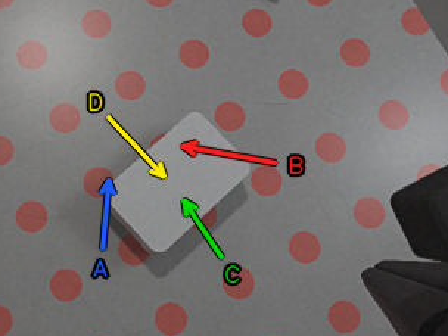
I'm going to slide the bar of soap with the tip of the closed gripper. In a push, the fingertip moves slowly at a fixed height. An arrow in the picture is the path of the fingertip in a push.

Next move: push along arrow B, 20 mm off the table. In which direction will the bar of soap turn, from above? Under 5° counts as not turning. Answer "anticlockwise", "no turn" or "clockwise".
anticlockwise
